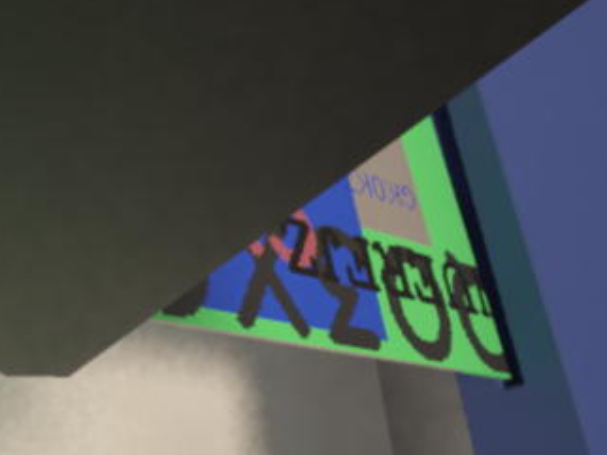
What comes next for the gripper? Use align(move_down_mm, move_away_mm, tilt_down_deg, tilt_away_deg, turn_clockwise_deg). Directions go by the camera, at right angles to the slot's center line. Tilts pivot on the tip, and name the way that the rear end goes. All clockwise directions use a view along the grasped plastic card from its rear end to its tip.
align(-0.1, 0.1, 1, 7, 0)

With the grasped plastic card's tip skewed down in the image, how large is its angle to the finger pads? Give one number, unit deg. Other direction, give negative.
-3.6

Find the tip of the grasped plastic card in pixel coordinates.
(452, 199)

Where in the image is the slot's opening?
(461, 201)

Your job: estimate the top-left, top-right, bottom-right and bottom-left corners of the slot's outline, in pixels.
(415, 59), (429, 49), (521, 382), (502, 387)

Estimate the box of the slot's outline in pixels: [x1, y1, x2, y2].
[415, 49, 521, 387]

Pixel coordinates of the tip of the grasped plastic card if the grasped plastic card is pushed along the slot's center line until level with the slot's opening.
(461, 201)
